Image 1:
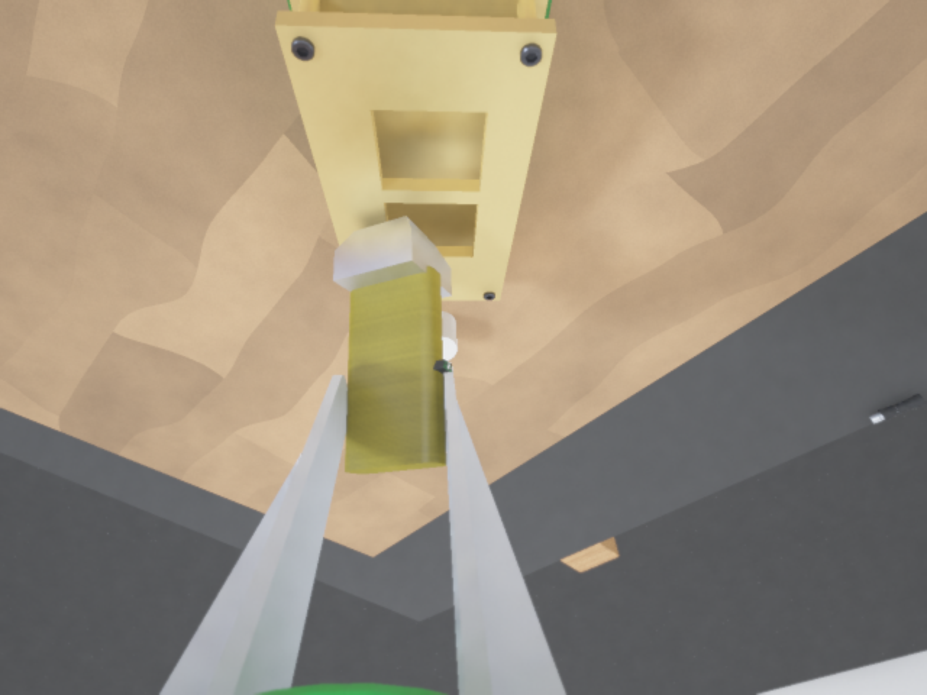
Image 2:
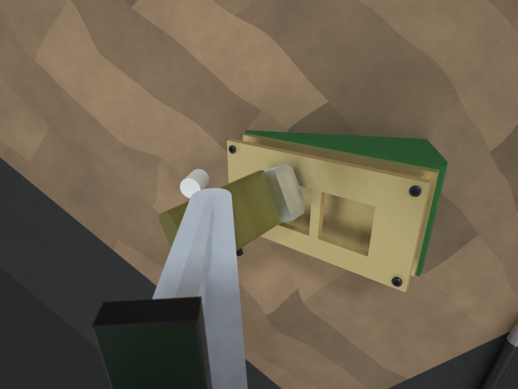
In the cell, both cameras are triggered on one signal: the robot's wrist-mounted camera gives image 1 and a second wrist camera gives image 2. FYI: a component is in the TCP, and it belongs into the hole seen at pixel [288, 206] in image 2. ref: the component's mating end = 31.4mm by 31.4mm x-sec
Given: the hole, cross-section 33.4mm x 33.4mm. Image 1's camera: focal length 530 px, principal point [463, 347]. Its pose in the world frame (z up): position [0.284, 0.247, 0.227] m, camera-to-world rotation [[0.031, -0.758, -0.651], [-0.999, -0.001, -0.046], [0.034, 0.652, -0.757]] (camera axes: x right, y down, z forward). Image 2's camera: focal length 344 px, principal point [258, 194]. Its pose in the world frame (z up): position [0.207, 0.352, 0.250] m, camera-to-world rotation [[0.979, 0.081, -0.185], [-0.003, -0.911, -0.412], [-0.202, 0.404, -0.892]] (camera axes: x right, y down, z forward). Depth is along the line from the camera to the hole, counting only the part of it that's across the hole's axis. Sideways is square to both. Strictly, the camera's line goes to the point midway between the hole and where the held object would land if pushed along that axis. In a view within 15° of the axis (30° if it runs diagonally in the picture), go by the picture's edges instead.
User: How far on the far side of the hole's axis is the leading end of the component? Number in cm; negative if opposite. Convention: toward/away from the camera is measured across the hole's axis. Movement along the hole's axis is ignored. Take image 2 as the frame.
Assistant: -0.86
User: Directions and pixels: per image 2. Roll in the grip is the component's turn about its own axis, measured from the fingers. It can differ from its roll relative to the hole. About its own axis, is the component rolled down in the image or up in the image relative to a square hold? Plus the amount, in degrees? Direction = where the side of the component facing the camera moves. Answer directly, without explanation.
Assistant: Up, 26 degrees
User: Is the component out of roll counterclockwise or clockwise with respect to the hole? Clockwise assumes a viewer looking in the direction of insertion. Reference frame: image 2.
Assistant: Counterclockwise
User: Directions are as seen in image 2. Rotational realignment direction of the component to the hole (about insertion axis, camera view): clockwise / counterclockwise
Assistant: clockwise
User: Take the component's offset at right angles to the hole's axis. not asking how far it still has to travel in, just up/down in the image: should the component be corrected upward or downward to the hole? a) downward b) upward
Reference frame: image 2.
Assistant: a
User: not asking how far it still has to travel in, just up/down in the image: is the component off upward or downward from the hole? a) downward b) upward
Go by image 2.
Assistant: b
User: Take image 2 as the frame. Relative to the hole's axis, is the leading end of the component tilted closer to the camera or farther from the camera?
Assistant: Closer
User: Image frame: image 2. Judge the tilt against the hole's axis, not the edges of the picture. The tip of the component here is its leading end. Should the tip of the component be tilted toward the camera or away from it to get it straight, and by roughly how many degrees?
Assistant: Away from the camera, 5°
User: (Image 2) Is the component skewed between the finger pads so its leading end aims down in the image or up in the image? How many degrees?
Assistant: 0 degrees
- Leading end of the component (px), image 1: [394, 238]
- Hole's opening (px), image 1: [431, 232]
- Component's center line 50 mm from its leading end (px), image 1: [395, 363]
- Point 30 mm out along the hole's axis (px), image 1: [431, 301]
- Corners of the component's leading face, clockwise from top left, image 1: [353, 231], [406, 215], [434, 244], [385, 257]
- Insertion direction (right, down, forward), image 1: [-0.02, -0.91, 0.41]
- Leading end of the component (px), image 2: [286, 187]
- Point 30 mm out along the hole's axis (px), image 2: [261, 224]
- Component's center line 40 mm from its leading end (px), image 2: [243, 210]
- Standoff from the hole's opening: 0.23 cm
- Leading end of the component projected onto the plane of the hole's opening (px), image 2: [287, 186]
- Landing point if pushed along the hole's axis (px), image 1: [395, 233]
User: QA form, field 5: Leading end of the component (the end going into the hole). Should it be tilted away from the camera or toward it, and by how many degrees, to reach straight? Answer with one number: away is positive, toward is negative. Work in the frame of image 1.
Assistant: 5°
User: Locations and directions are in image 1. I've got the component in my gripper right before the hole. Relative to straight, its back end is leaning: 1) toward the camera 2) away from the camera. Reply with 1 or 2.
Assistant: 2
